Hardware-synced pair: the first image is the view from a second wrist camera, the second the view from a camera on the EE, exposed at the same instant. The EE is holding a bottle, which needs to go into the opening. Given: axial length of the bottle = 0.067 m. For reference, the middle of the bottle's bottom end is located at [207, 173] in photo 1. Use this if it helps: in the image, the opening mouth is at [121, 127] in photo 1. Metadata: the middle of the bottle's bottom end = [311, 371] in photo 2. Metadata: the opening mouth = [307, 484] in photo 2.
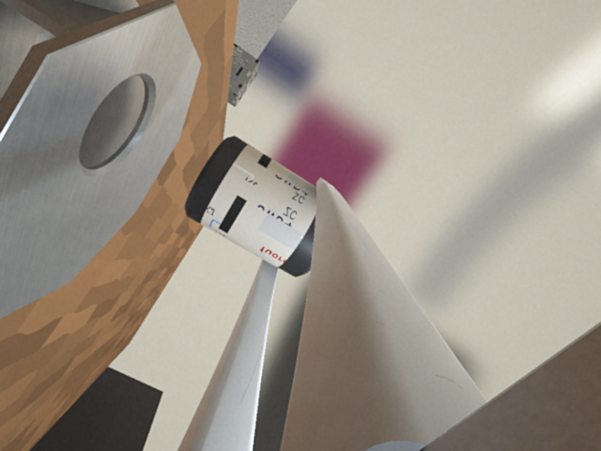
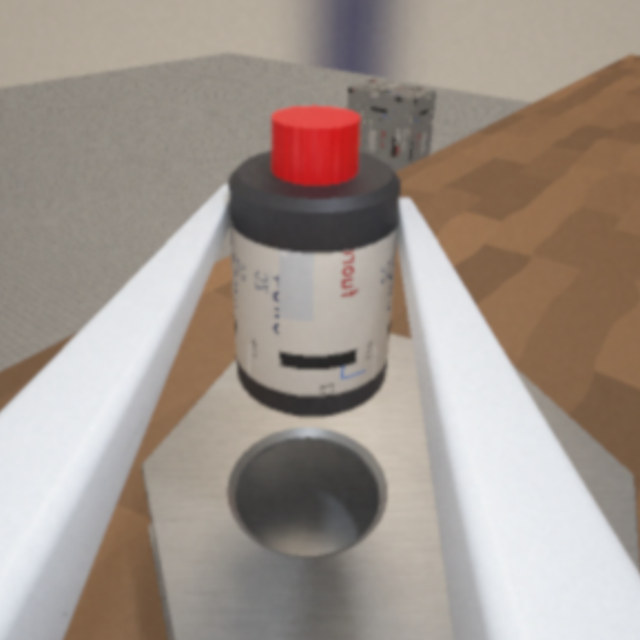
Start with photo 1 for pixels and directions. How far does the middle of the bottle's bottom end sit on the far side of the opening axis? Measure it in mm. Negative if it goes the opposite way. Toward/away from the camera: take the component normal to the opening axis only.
4.4
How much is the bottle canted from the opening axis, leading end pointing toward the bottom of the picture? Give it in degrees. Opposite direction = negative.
1
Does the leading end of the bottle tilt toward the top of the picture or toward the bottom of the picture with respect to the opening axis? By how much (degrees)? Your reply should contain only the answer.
down, 1 deg
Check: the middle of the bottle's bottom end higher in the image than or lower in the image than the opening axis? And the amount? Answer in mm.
higher, 1.9 mm
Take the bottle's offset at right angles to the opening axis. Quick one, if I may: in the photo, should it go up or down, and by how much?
Down, 1.9 mm
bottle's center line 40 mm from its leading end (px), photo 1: [291, 223]
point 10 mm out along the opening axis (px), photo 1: [146, 142]
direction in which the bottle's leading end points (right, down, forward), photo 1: [-0.84, -0.51, -0.18]
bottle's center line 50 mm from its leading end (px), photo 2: [314, 188]
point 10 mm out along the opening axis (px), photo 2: [308, 457]
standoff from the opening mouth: 34.3 mm
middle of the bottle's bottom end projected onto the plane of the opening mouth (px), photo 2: [308, 471]
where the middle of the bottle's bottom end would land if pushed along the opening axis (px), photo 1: [128, 125]
